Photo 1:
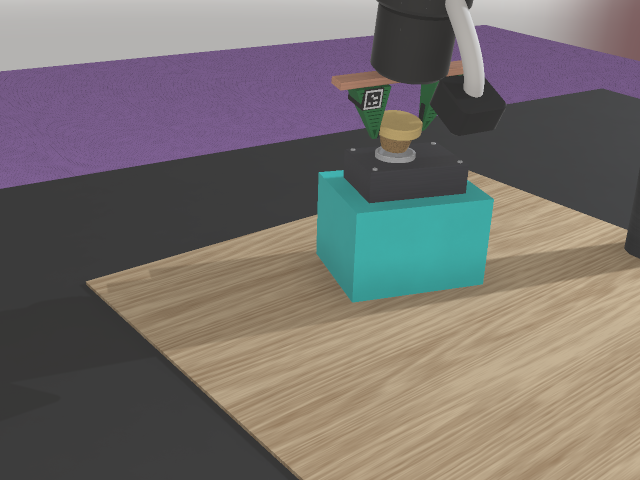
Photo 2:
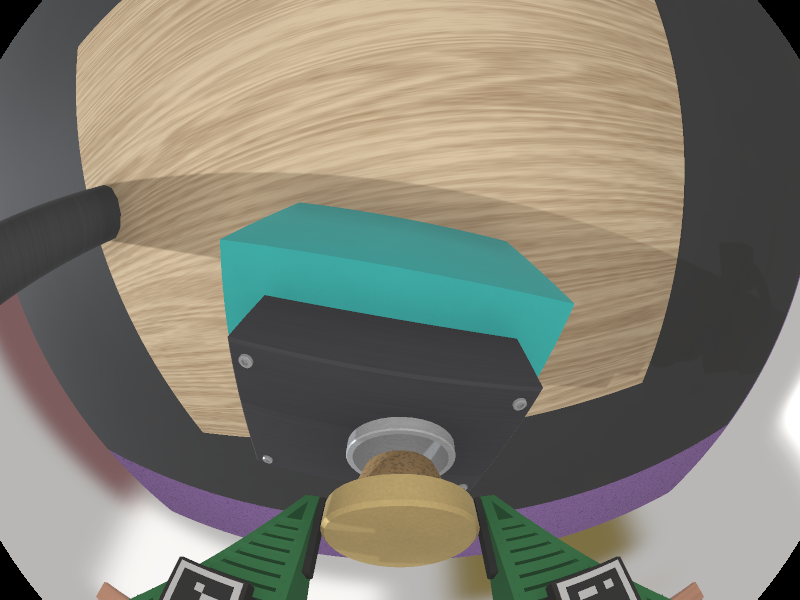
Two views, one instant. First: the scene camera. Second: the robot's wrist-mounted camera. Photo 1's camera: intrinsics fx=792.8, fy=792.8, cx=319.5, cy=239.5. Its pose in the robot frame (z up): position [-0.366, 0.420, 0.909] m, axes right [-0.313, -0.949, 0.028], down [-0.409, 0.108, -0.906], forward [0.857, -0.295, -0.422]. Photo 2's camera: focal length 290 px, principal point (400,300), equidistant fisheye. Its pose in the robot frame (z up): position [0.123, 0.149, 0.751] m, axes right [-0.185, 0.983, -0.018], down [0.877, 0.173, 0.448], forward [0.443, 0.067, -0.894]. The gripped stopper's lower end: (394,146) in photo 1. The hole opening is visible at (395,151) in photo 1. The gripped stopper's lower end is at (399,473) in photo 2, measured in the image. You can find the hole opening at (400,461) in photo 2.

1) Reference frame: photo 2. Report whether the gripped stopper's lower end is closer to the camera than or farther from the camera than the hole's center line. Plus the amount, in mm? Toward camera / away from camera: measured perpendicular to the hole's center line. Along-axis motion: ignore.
farther, 2 mm
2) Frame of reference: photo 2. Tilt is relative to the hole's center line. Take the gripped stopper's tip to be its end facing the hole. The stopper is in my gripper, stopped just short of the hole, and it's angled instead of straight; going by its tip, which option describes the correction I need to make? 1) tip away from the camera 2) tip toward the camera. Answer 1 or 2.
2
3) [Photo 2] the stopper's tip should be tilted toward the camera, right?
yes
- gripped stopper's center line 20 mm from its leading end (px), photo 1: (397,124)
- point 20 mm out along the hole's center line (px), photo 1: (397,127)
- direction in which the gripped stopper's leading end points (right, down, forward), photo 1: [-0.10, 0.82, 0.56]
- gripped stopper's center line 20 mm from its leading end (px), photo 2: (399,529)
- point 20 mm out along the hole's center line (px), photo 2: (399,521)
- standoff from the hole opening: 3 mm
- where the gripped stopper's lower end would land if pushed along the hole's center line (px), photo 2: (400,465)
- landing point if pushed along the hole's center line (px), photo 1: (393,150)
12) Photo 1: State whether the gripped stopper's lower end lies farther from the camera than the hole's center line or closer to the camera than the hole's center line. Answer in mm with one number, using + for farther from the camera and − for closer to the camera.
2
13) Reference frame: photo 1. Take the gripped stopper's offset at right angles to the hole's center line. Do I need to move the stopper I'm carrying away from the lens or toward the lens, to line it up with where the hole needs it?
I need to move it toward the lens.
